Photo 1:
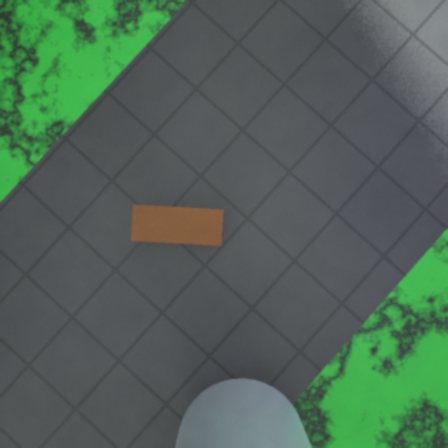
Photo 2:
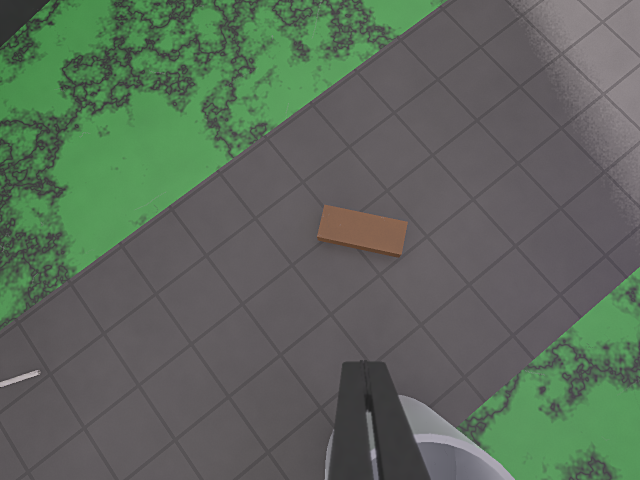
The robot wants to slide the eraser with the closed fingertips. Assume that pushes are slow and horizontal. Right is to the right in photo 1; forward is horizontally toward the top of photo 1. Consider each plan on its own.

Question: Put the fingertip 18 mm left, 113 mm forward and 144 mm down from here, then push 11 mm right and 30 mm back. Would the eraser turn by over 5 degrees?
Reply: Yes

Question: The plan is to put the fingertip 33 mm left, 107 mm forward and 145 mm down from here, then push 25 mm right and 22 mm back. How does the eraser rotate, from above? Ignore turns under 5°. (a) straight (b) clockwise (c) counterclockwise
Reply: c

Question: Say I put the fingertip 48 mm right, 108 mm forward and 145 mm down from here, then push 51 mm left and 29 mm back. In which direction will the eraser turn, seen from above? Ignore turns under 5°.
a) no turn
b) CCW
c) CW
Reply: c
